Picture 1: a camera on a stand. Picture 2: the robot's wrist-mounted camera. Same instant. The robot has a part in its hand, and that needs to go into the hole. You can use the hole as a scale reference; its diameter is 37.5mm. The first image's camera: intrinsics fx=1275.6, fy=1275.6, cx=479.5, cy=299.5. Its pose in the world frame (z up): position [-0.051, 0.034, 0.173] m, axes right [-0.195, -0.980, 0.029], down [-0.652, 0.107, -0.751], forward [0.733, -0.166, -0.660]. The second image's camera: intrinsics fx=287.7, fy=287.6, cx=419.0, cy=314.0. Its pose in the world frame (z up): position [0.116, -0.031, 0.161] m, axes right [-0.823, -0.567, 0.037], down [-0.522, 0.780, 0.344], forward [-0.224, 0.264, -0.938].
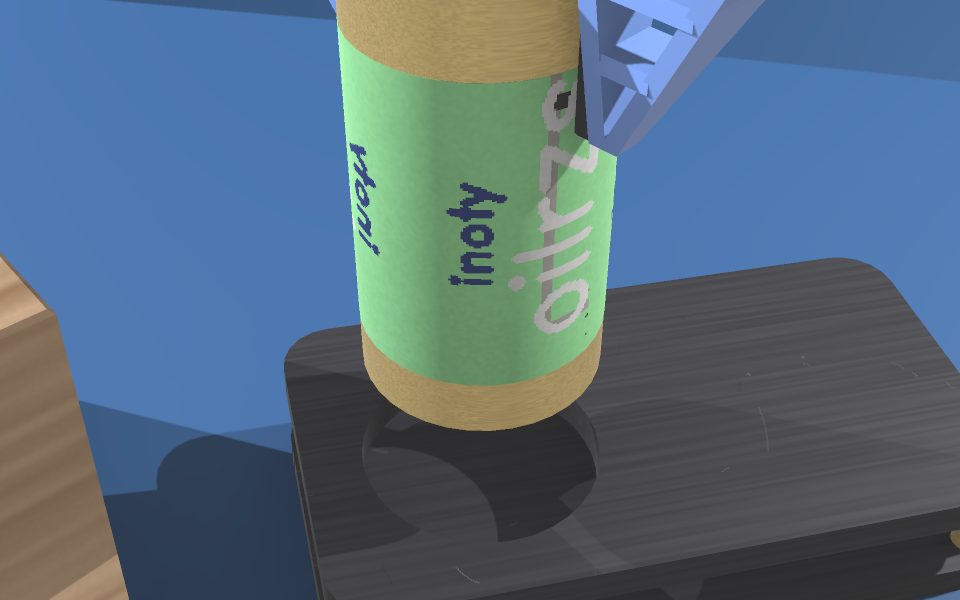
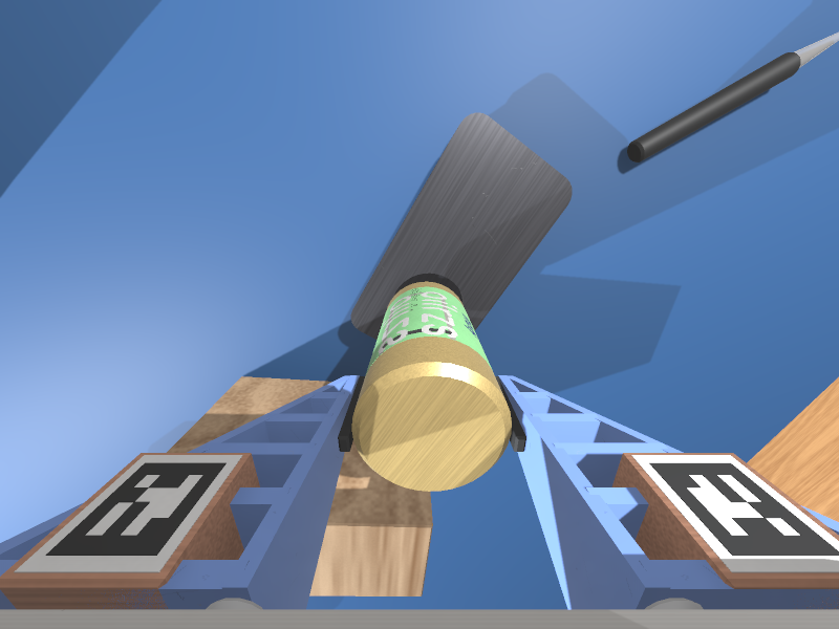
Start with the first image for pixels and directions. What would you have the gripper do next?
Move the part 2.8 mm to the near side. Then slide it straight in.
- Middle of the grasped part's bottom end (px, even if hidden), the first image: (481, 355)
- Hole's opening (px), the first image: (481, 447)
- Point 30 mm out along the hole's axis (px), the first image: (487, 305)
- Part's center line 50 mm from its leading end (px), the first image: (482, 60)
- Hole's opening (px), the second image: (428, 309)
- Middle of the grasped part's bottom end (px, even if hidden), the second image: (425, 319)
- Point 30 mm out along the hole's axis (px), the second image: (432, 333)
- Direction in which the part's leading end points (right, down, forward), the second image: [0.00, -0.35, 0.94]
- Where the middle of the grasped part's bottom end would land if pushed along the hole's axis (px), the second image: (423, 306)
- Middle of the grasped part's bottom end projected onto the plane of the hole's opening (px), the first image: (478, 434)
